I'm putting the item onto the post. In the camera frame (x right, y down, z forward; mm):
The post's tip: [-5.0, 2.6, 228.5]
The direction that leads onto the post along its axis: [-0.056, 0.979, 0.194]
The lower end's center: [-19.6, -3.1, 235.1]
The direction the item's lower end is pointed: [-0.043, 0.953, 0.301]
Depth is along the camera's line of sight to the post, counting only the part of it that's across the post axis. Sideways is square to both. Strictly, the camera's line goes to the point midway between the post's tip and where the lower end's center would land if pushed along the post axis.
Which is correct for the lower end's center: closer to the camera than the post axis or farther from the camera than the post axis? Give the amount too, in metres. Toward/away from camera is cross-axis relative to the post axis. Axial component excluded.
0.0082 m farther

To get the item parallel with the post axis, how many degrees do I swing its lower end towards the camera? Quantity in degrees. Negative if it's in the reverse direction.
6.3

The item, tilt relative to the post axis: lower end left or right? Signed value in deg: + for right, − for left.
1.0

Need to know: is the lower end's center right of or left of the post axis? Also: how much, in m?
0.0145 m left
